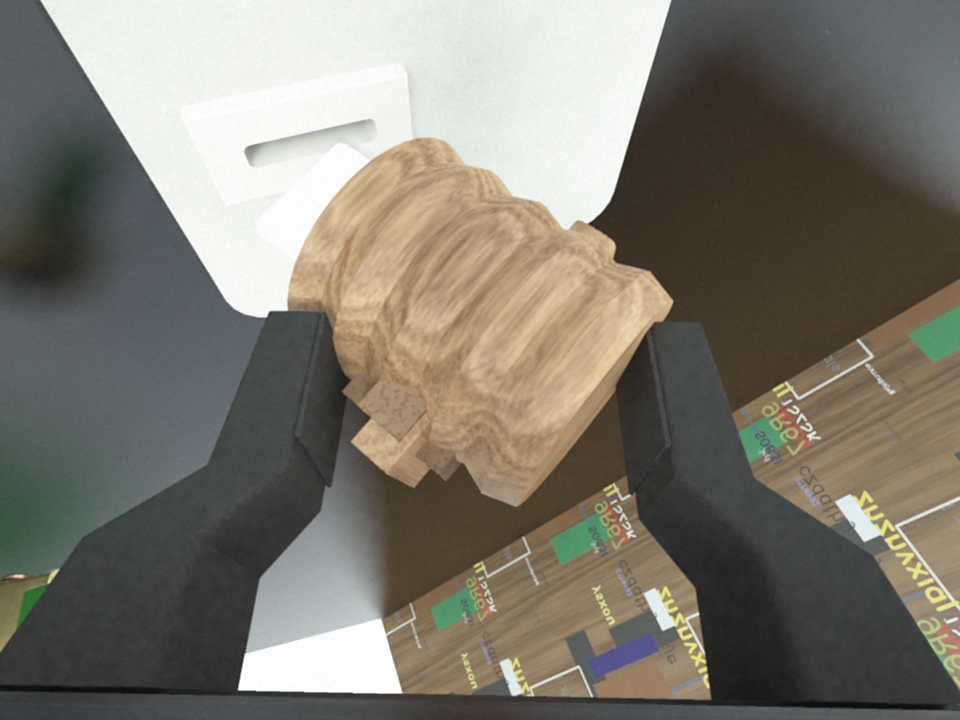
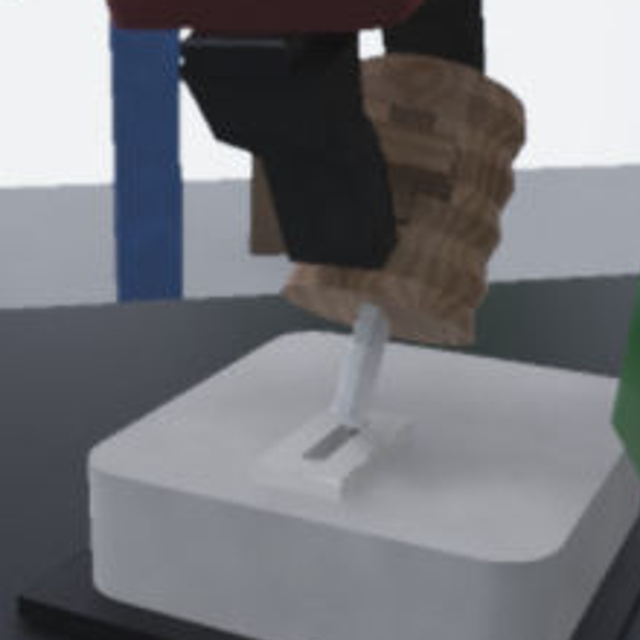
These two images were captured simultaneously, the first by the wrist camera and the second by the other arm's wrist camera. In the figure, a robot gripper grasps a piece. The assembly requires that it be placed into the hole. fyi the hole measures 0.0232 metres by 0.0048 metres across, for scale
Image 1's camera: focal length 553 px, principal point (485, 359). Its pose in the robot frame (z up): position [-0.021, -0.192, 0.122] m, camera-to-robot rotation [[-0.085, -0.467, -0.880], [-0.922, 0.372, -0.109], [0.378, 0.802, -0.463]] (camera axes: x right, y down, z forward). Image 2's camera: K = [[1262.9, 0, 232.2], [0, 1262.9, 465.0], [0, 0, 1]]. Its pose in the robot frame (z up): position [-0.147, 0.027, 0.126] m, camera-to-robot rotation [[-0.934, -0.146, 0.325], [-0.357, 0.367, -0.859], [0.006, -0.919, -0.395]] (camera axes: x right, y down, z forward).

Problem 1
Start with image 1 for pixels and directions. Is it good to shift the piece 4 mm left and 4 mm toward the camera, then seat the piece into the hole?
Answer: Not yet. That move goes the wrong way. Tilt the piece's tail end 27.8° left and 3.8° toward the camera, pivoting on its tip. Roll it 12.6° clockwise, as seen from its tail end. Move the piece 4 mm right and 4 mm toward the camera. Then slide it straight in.
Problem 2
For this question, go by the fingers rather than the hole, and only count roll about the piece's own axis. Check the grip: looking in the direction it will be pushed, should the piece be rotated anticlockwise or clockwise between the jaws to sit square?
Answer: It should be rotated clockwise between the jaws.
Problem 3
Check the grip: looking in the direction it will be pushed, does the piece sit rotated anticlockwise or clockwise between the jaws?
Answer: It sits rotated anticlockwise between the jaws.
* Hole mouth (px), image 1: (313, 143)
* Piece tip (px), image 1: (301, 188)
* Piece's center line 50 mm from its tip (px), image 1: (524, 352)
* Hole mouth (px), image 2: (336, 439)
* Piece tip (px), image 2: (348, 423)
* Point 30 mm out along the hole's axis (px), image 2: (342, 286)
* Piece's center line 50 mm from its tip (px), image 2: (417, 163)
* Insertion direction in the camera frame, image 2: [-0.01, 0.92, 0.39]
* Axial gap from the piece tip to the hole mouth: 6 mm
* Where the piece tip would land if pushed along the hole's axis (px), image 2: (346, 450)
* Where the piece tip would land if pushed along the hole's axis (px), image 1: (294, 167)
